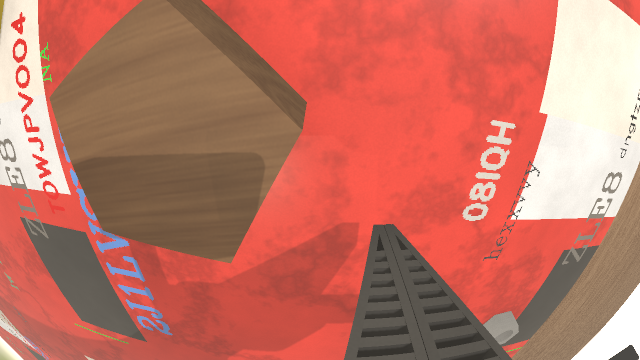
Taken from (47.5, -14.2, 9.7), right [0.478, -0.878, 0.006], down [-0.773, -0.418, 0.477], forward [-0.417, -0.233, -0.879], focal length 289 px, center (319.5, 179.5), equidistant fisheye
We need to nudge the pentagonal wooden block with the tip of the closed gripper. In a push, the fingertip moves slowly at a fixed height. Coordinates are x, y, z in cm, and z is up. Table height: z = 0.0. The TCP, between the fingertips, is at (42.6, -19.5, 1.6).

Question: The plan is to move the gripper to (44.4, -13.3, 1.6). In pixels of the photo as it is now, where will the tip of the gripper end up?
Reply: (241, 116)

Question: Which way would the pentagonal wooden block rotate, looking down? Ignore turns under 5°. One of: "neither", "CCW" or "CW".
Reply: CCW
